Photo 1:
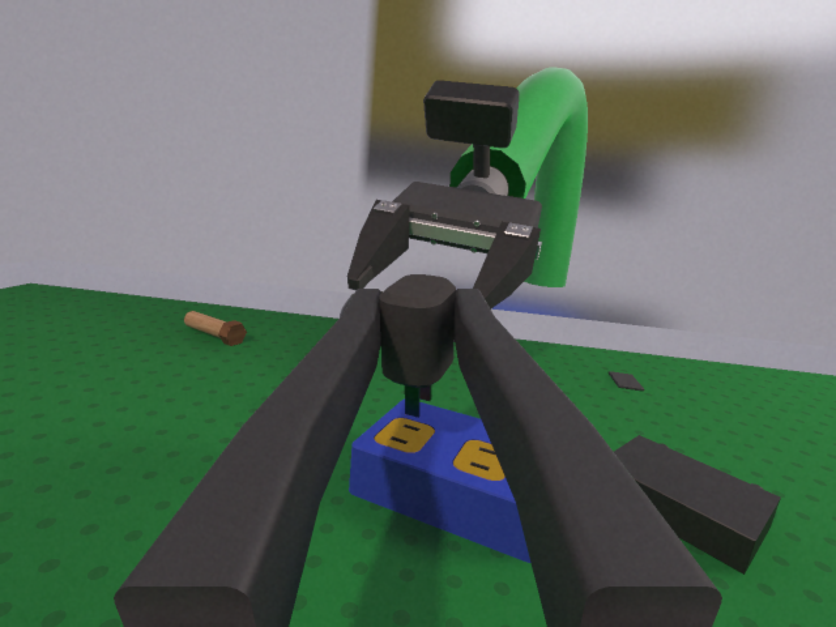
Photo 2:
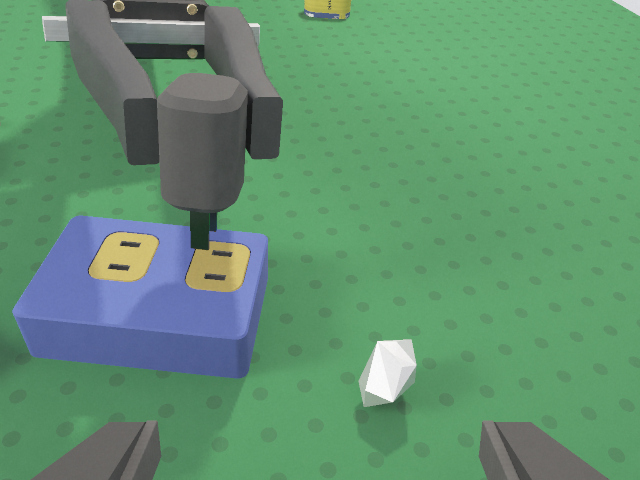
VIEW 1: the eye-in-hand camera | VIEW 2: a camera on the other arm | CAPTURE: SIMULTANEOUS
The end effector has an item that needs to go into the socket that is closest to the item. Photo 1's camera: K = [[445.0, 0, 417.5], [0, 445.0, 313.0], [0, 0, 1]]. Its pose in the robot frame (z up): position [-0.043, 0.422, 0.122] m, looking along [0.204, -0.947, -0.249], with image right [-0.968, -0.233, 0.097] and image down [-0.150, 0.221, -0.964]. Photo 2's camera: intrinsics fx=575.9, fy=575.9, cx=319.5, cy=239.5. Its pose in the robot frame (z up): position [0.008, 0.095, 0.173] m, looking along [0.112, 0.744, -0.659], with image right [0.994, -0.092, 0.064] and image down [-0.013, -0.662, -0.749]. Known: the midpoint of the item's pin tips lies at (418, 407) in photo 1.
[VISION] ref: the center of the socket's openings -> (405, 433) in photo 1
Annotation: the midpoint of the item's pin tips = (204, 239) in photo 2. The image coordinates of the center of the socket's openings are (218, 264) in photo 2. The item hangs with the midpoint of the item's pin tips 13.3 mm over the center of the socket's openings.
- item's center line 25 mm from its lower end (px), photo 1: (418, 355)
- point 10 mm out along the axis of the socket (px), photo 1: (407, 412)
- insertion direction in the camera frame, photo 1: [-0.10, 0.96, 0.25]
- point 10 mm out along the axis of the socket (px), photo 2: (217, 245)
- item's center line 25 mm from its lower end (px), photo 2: (204, 175)
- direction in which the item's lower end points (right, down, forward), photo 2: [-0.11, 0.85, 0.52]
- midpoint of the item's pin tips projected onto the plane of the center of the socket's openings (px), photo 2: (206, 266)
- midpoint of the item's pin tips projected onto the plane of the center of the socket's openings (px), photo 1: (415, 435)

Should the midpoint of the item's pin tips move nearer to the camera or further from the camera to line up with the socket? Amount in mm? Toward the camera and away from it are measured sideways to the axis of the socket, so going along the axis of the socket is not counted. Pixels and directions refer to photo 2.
0 mm

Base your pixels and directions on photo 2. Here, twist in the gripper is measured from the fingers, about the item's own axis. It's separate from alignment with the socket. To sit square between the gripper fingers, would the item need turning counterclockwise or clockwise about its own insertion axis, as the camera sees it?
Counterclockwise

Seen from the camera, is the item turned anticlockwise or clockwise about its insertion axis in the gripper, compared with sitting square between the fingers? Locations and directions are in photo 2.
Clockwise

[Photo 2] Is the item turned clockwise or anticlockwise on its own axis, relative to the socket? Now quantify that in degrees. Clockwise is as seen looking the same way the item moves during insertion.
1° anticlockwise

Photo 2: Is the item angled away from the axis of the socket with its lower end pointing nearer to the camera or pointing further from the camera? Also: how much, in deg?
9° nearer

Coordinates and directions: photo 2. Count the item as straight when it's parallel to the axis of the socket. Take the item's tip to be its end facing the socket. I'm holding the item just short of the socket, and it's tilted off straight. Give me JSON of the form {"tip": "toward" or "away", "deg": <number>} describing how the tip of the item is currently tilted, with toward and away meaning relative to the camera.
{"tip": "toward", "deg": 9}

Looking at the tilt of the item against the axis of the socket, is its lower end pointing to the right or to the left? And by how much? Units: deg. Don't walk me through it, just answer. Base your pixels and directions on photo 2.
4° left

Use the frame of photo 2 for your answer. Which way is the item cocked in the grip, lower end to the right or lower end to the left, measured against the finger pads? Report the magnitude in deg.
0°

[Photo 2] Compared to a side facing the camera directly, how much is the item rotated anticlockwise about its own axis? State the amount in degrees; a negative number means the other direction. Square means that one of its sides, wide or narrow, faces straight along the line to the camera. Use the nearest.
-13
